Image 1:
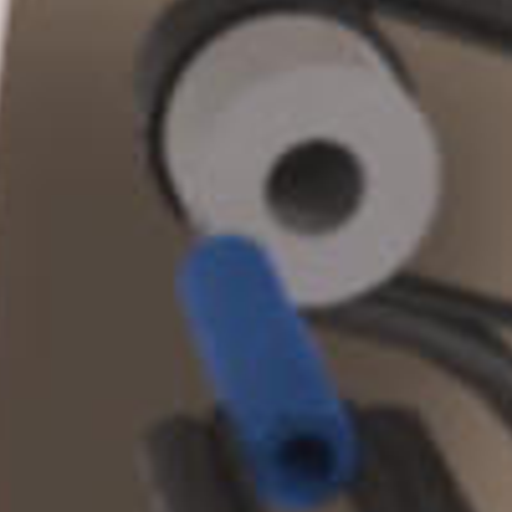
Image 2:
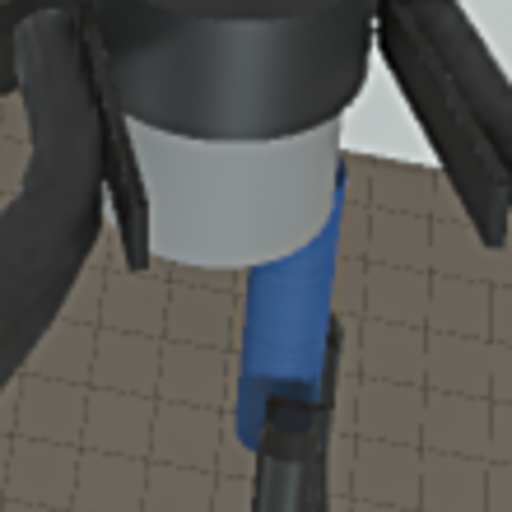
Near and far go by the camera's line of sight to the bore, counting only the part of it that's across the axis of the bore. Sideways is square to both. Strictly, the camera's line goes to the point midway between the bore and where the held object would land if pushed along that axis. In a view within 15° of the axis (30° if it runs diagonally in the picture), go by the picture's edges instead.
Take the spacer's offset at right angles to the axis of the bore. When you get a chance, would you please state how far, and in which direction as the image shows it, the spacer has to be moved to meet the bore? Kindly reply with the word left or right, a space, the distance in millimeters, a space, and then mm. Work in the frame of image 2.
left 6.9 mm
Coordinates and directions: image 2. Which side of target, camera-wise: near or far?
Far.
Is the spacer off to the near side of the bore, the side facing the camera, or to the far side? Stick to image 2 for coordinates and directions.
far
